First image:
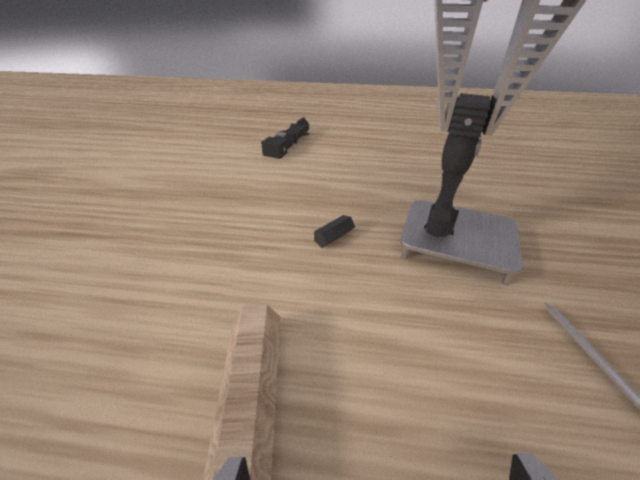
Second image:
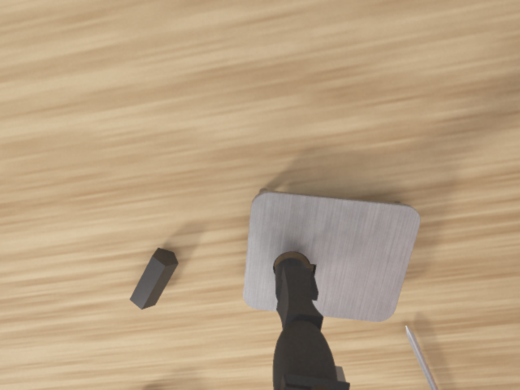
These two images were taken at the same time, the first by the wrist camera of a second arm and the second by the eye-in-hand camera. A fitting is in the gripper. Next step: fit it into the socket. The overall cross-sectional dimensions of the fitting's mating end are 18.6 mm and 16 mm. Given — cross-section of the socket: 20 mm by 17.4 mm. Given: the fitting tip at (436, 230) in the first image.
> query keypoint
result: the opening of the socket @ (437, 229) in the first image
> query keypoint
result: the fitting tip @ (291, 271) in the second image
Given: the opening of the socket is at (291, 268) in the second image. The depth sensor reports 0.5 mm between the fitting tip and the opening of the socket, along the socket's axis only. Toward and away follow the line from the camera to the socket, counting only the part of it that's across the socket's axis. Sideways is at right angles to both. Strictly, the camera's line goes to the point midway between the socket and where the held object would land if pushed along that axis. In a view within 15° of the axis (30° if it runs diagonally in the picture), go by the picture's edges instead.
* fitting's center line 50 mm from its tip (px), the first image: (455, 165)
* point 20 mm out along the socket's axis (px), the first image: (443, 206)
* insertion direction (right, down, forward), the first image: [-0.01, 0.78, 0.63]
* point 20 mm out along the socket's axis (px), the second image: (294, 293)
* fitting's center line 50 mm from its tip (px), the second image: (300, 348)
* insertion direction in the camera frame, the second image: [0.05, -0.32, 0.95]
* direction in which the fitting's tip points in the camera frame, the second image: [0.05, -0.28, 0.96]
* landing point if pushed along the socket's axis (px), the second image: (291, 271)
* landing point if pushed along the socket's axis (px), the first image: (436, 230)
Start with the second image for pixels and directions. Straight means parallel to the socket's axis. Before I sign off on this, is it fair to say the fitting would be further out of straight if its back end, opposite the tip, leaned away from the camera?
No
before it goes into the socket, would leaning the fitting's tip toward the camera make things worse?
no
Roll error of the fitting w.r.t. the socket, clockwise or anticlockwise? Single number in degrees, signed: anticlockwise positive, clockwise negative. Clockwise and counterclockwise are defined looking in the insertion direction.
-1
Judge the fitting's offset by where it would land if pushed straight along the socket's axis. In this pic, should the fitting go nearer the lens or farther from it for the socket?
Nearer
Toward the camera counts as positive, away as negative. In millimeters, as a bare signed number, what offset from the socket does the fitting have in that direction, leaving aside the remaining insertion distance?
-2
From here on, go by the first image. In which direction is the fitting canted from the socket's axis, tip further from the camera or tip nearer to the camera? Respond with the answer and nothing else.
nearer
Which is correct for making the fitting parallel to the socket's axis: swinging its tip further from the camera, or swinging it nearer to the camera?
further
